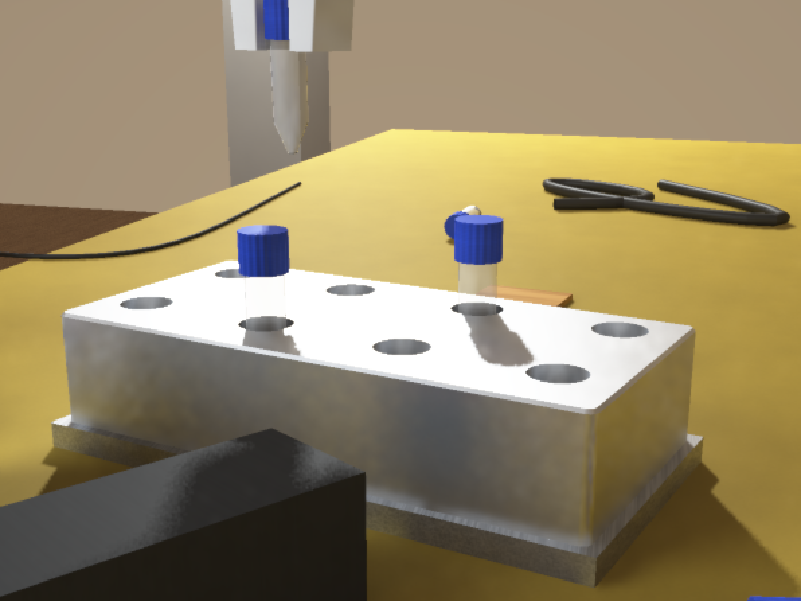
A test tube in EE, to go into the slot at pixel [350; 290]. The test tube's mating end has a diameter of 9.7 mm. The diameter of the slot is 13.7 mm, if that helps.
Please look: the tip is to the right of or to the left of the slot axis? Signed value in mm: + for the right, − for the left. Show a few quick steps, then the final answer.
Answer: Tip at [292, 153], slot at [350, 290]
Gap along the axis ≈ 34.1 mm
Pushed straight in, it lands at [295, 272]
Its miss has a component of 54.6 px to the left
Scale that way ≈ 3.59 px/mm
Offset = 54.6 / 3.59 = 15.2 mm
Answer: -15.2
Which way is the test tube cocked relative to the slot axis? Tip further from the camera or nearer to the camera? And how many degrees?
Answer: 2 degrees further
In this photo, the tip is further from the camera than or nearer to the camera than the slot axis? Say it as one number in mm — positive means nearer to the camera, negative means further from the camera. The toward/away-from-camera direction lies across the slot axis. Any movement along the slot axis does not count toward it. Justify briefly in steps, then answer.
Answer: Tip at [292, 153], slot at [350, 290]
Gap along the axis ≈ 34.1 mm
Pushed straight in, it lands at [295, 272]
Its miss has a component of 18.5 px further from the camera
Scale that way ≈ 0.85 px/mm
Offset = 18.5 / 0.85 = 21.8 mm
Answer: -21.8
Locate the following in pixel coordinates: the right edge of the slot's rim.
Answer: [375, 289]
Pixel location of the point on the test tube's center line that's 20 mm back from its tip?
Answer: [289, 79]
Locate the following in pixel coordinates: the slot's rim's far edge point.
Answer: [350, 283]
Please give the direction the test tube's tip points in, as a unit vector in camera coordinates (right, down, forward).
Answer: [0.00, 0.94, 0.35]
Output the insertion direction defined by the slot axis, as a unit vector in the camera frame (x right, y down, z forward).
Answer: [0.00, 0.95, 0.31]
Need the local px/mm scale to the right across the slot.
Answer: 3.7
